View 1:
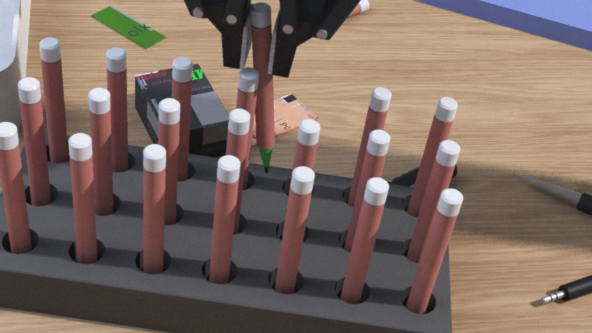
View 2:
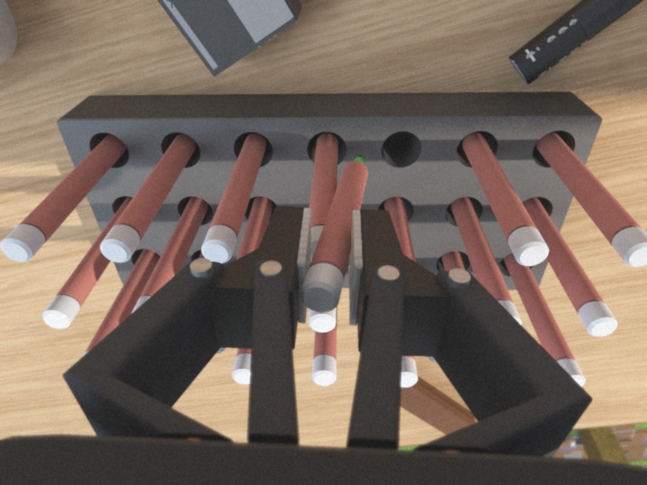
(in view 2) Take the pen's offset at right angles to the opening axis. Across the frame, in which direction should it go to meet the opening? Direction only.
right
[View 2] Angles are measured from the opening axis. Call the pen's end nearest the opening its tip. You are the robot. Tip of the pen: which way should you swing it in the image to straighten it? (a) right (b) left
b
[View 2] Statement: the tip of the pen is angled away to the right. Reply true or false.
true
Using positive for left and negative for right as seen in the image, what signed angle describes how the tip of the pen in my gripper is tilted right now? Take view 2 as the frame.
-6°
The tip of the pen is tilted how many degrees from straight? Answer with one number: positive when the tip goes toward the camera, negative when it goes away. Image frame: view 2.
-8°
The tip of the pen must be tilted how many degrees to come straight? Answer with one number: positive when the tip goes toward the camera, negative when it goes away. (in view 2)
+8°
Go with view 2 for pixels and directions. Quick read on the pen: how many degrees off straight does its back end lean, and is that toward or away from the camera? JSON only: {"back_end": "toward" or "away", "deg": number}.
{"back_end": "toward", "deg": 8}
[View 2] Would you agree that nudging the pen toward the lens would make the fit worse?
Yes
